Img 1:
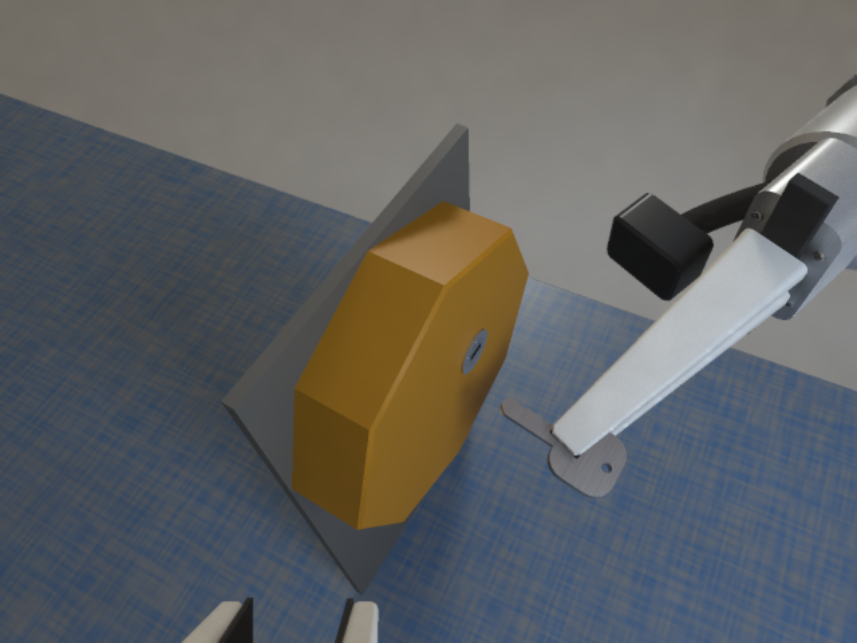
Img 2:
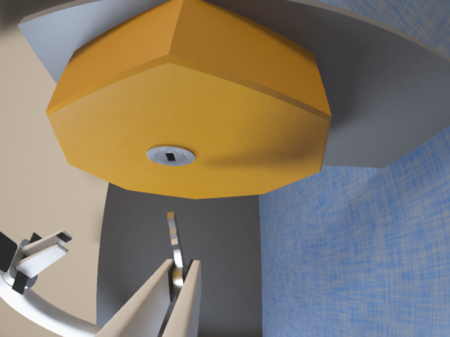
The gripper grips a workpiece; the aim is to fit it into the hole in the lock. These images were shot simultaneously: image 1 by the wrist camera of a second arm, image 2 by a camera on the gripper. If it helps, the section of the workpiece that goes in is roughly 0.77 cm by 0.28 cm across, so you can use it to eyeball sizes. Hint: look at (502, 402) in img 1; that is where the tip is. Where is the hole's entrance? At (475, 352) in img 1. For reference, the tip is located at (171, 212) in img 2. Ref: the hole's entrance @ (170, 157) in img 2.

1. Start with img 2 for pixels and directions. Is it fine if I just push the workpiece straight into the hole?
Not yet. Swing the workpiece's back end 12° left, pivoting on its tip. Turn it 4° clockwise, as seen from its back end. Shift the workpiece 2.0 mm left and 14.7 mm toward the camera. Then slide it straight in.
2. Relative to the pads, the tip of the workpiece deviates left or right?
left
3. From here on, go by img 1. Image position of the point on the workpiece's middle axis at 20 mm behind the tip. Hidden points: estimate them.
(547, 431)
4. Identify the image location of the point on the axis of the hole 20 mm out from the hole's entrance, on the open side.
(520, 373)
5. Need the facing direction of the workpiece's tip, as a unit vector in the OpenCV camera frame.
[-0.83, -0.53, 0.17]
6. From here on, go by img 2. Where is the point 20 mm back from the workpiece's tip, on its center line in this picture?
(178, 256)
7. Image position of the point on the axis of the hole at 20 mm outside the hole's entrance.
(166, 205)
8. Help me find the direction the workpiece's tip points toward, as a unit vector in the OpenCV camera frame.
[-0.20, -0.93, 0.30]
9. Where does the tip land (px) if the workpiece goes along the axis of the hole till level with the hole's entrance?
(174, 169)
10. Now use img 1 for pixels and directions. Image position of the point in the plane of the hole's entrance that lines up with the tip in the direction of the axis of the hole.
(456, 379)
